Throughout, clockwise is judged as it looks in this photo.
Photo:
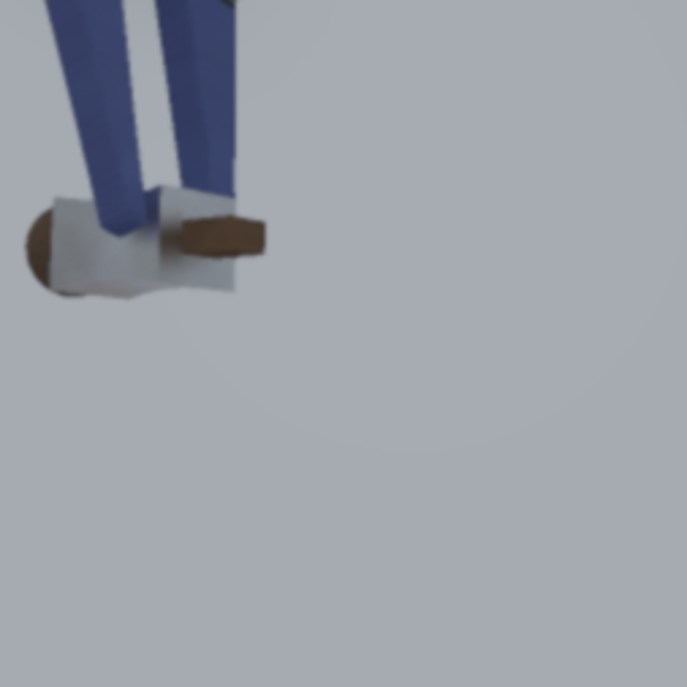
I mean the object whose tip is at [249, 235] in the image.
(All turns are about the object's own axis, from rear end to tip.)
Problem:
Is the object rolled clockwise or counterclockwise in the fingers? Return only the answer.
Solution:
Counterclockwise
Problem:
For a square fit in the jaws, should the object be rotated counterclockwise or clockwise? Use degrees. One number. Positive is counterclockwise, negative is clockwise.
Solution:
-12.1
